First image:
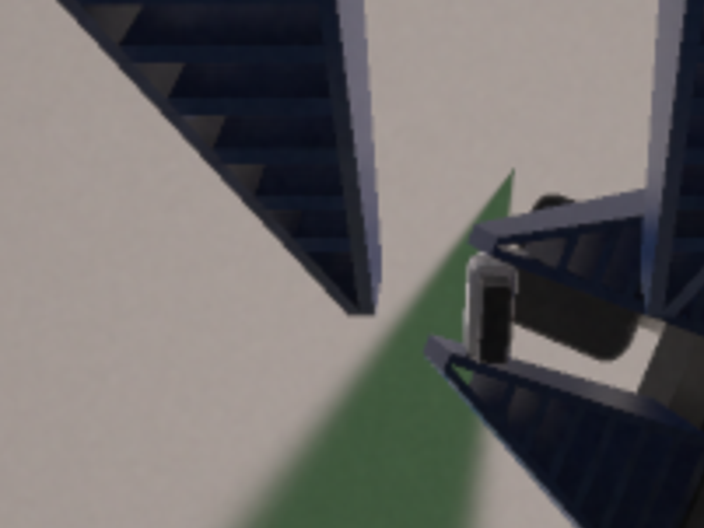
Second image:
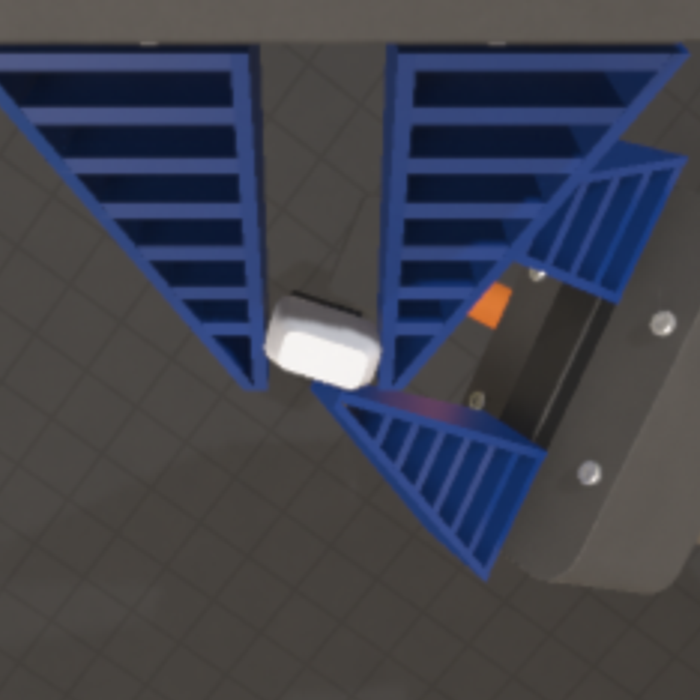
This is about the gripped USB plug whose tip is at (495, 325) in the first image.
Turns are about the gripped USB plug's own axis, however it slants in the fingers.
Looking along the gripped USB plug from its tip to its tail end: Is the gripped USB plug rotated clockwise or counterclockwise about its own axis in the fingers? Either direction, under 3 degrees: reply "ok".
Counterclockwise
